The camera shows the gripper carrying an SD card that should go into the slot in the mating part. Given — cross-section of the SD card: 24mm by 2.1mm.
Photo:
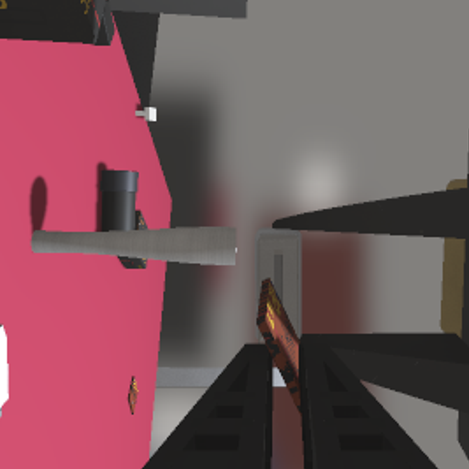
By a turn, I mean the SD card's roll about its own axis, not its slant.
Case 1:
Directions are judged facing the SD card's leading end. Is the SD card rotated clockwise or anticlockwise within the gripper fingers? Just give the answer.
Clockwise
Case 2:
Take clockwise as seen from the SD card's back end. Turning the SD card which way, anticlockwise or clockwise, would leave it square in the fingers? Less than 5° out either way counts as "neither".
Clockwise
